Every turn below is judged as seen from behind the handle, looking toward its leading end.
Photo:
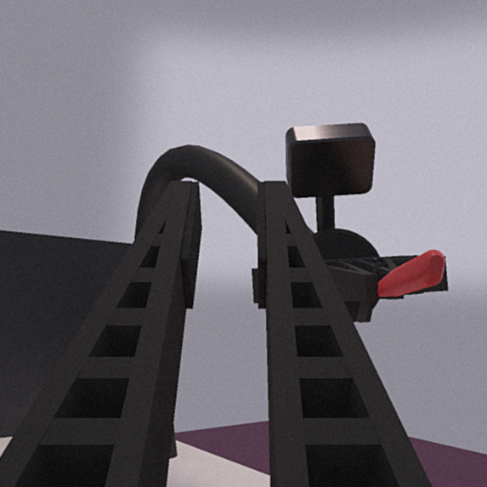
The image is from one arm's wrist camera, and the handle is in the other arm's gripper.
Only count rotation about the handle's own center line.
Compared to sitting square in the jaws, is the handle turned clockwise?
No

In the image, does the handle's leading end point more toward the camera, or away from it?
Toward
